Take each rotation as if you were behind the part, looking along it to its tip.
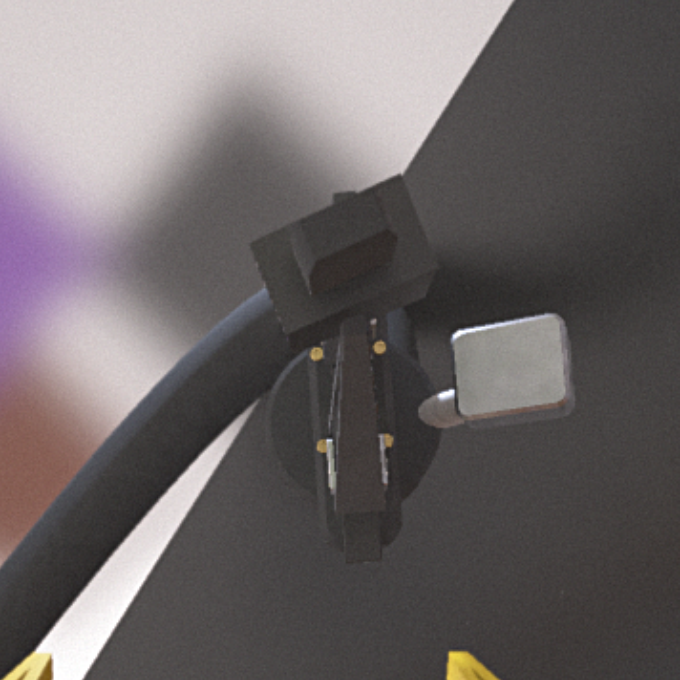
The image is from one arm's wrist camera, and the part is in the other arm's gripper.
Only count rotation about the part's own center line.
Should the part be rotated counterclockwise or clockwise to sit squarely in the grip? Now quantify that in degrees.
Counterclockwise, 18.1 degrees

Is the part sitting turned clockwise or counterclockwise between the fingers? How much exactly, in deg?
Clockwise, 18.1 degrees
